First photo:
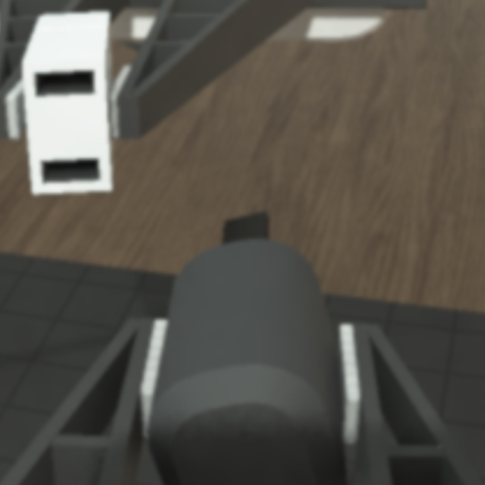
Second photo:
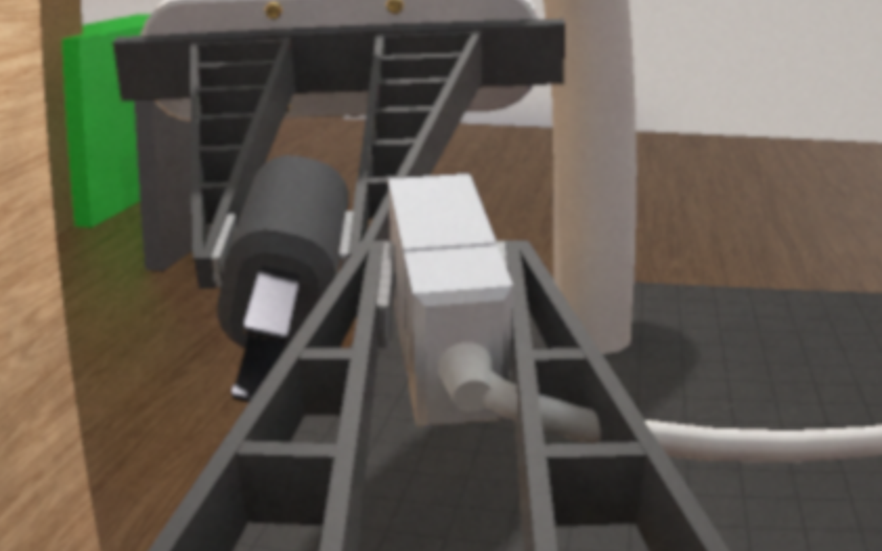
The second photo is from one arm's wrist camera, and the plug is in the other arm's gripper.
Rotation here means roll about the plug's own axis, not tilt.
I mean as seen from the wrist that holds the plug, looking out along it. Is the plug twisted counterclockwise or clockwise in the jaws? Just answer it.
counterclockwise
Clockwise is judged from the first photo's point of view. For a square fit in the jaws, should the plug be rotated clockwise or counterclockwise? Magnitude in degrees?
clockwise, 16°
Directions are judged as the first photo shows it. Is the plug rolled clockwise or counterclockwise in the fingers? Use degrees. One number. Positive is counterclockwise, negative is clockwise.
16
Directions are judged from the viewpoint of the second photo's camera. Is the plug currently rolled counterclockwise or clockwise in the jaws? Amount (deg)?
clockwise, 16°
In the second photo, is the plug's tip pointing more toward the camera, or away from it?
toward
